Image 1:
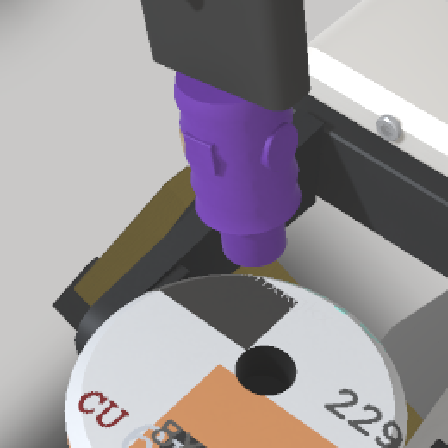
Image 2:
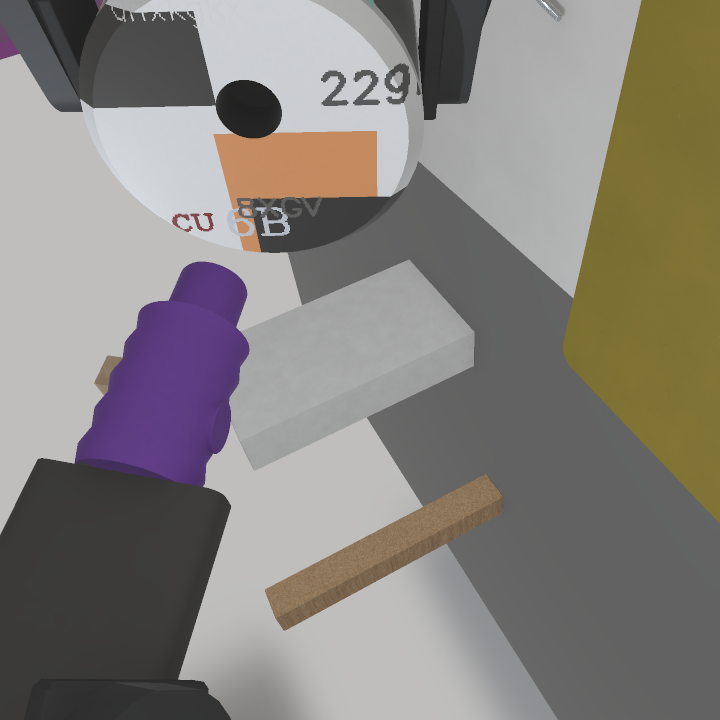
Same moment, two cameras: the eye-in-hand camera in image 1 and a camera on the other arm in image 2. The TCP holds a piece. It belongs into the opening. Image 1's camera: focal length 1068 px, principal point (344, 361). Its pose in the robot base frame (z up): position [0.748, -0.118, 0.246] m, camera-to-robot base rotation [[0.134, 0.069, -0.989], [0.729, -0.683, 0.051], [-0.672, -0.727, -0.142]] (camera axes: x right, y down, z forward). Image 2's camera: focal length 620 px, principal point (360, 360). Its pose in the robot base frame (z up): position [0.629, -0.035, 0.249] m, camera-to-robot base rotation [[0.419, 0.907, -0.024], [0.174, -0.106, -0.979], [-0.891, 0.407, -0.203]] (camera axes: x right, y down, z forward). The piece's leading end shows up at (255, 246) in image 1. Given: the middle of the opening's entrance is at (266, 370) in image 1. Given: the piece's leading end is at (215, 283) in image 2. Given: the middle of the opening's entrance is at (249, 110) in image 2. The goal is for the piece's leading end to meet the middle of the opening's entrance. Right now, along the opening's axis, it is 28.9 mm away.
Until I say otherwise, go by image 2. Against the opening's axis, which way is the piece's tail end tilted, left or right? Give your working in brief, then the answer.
Tip at (215, 283)
30 mm back along its center line: (117, 528)
If it were straight, that would be at (171, 529)
The difference has a component of 54.8 px left
At about 11.17 px/mm, that's 54.8 / 11.17 = 4.9 mm
Its tail end leans asin(4.9 / 30) = 9° that way, so its tip points right
Answer: left

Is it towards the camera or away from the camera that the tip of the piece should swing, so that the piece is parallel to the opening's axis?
away

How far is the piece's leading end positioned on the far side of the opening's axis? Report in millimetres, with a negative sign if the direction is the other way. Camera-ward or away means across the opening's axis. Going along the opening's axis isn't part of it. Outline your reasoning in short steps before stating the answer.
Image 2: tip at (215, 283), opening at (249, 110)
Image 1: tip at (255, 246), opening at (266, 370)
Let g be the gap along the axis, d the offset away from image 2's camera, and s the offset to the right in image 2
s ≈ -0.4 mm
In image 2 it looks 19.8 mm out along the axis: 0.58 g + 0.82 d = 19.8
In image 1 it looks 15.4 mm out along the axis: 0.59 g - 0.5 d - 0.63 s = 15.4
Solving: g = 28.8 mm, d = 3.7 mm
Answer: 3.7
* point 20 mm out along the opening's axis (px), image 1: (277, 282)
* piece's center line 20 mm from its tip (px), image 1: (235, 114)
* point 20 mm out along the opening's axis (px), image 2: (231, 208)
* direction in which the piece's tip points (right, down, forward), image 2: [0.19, -0.84, 0.51]
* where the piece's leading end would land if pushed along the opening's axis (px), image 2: (242, 132)
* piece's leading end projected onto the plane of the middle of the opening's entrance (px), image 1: (242, 378)
